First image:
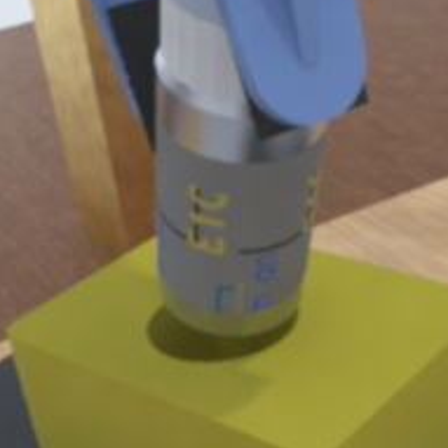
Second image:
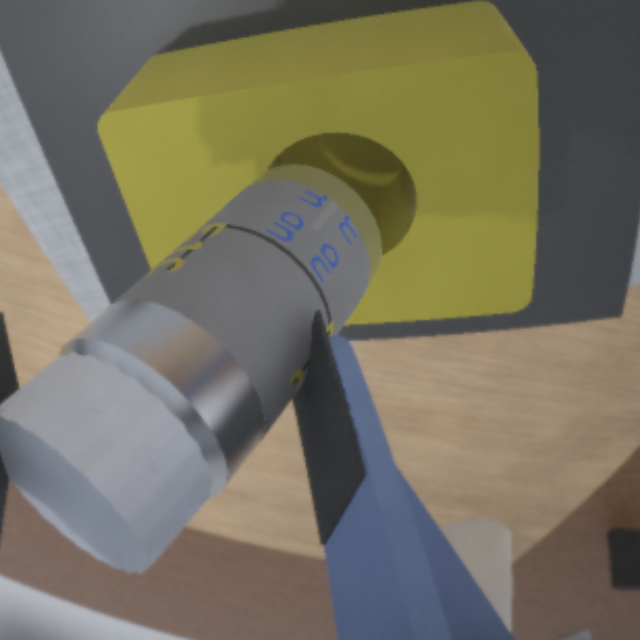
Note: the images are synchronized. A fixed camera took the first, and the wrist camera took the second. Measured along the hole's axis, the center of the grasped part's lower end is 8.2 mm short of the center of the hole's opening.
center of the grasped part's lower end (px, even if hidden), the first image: (230, 287)
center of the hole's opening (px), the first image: (222, 319)
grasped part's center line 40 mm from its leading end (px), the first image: (241, 115)
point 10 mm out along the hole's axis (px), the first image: (215, 274)
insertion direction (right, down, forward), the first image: [0.12, 0.86, 0.50]
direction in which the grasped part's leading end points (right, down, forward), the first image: [-0.08, 0.68, 0.73]
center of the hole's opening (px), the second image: (337, 203)
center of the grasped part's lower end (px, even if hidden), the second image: (313, 230)
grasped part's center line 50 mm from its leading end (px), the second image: (135, 424)
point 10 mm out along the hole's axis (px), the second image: (334, 236)
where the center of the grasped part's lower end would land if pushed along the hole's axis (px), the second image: (317, 204)
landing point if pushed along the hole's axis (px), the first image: (236, 325)

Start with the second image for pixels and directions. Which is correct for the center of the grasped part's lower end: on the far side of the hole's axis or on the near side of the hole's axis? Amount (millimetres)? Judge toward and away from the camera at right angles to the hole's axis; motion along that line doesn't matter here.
far side, 0.6 mm

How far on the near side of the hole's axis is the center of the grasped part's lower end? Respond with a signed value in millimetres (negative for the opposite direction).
-0.6

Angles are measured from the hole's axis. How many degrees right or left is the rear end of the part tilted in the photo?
20° left.

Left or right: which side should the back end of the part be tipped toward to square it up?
Right
